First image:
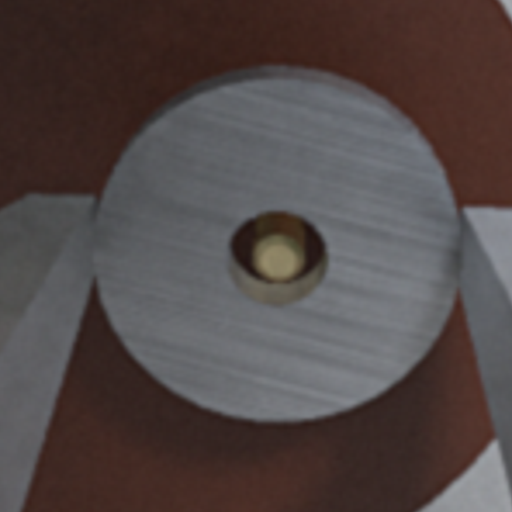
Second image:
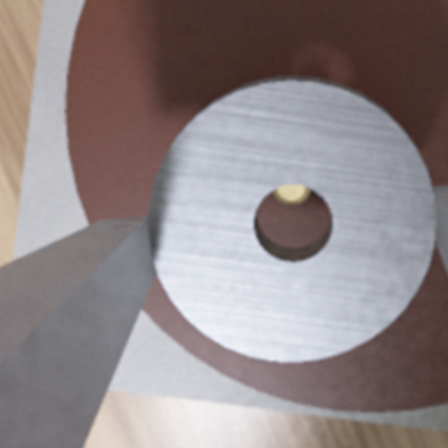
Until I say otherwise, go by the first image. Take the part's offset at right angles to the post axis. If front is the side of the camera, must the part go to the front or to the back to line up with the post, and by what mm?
To the back, 4 mm.
